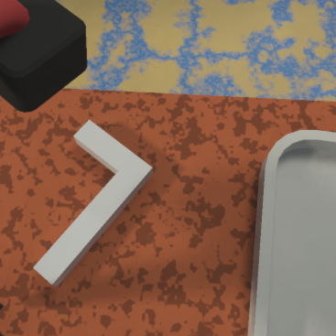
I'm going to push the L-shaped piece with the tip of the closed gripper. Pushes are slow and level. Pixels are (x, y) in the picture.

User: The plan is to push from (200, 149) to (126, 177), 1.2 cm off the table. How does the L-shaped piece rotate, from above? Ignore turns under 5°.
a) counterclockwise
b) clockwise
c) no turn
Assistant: c
